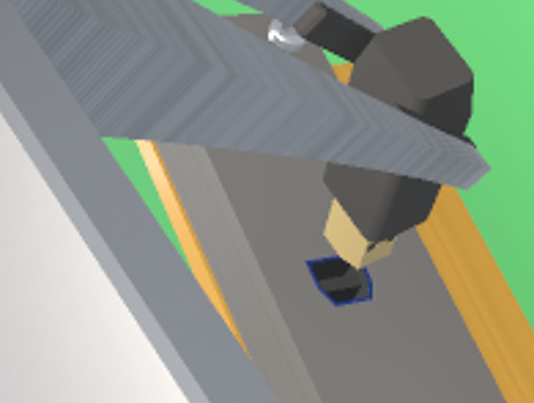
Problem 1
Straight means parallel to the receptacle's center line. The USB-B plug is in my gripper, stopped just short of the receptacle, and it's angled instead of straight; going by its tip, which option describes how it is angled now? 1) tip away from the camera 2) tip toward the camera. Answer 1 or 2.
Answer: 1
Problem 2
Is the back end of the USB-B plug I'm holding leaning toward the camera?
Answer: Yes.
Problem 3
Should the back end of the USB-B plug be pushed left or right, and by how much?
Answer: Right, 6°
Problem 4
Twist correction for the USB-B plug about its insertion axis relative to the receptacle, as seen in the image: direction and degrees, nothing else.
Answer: clockwise 10°
